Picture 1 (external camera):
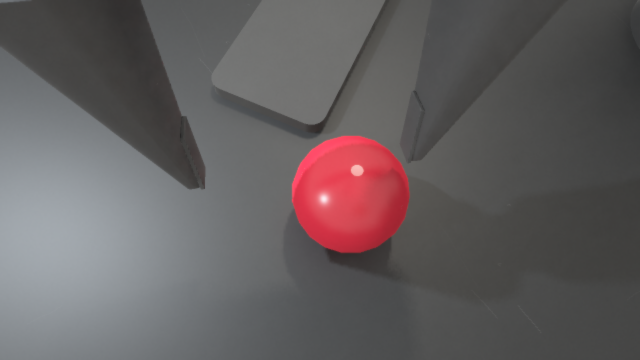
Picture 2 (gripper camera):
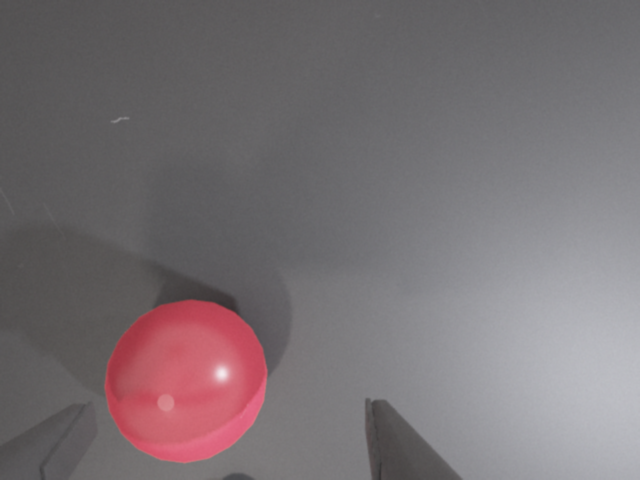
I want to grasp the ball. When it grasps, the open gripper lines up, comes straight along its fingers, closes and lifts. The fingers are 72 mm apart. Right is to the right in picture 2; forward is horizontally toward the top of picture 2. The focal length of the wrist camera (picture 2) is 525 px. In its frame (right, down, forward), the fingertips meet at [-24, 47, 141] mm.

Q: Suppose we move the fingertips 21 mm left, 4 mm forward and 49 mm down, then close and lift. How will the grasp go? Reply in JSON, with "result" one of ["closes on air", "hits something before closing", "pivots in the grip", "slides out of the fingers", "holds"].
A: {"result": "holds"}

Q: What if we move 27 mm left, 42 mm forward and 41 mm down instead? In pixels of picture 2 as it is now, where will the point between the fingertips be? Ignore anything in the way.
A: [171, 254]
